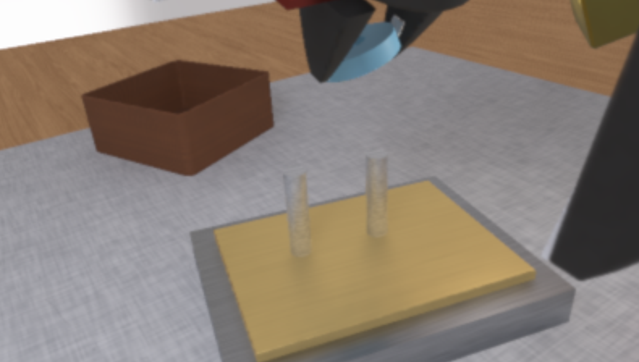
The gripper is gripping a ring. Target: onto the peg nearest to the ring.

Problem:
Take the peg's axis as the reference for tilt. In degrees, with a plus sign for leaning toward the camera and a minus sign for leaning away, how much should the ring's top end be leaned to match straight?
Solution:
-5°

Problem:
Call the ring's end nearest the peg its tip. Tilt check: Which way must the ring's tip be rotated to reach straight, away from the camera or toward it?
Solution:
The tip must be rotated 5° toward the camera.

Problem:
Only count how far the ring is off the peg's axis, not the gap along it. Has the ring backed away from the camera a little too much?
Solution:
Yes

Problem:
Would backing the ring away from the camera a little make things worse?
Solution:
Yes

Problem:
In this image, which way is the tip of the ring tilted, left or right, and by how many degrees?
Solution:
Right, 19 degrees

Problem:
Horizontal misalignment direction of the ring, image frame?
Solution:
left

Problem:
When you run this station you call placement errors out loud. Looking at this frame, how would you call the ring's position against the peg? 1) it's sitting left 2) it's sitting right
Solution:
1
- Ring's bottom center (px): (358, 60)
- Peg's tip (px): (376, 153)
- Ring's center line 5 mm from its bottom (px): (355, 52)
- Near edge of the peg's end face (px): (376, 158)
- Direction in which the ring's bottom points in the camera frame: [0.39, 0.78, 0.49]
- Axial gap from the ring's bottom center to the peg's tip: 51.0 mm
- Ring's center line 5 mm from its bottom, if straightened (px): (358, 51)
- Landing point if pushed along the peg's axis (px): (360, 148)
